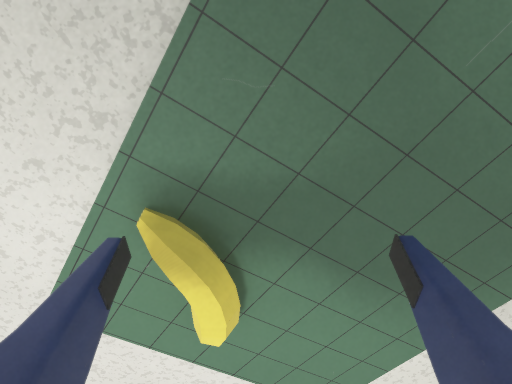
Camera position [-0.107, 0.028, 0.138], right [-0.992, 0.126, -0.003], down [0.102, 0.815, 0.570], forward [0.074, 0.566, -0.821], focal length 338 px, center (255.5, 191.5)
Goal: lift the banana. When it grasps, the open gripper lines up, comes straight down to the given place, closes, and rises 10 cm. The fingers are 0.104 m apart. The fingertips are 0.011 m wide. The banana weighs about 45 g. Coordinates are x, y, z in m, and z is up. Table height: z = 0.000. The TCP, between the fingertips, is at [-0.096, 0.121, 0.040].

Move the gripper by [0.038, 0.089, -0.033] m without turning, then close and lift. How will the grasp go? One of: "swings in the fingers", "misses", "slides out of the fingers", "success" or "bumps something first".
success

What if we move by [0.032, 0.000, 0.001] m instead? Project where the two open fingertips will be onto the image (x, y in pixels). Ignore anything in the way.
[51, 255] and [310, 253]

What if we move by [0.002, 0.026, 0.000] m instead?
[145, 289] and [381, 287]

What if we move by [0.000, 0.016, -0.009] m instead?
[146, 258] and [381, 256]
